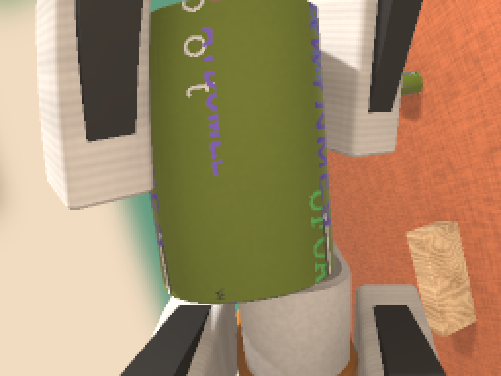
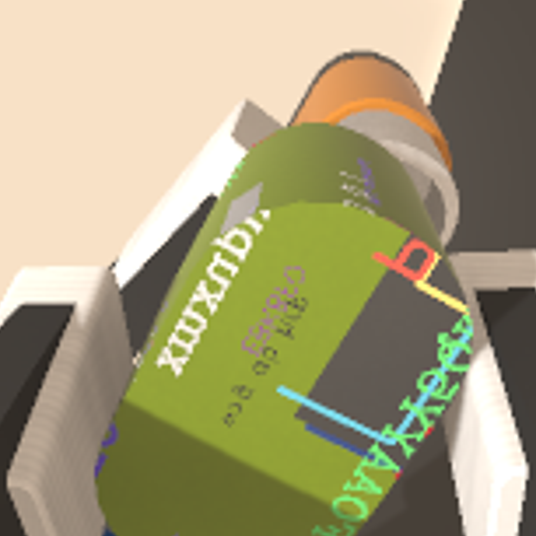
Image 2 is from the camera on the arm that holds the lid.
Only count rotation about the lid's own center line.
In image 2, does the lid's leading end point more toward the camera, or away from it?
away

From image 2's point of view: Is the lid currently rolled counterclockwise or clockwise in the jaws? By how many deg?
clockwise, 32 degrees
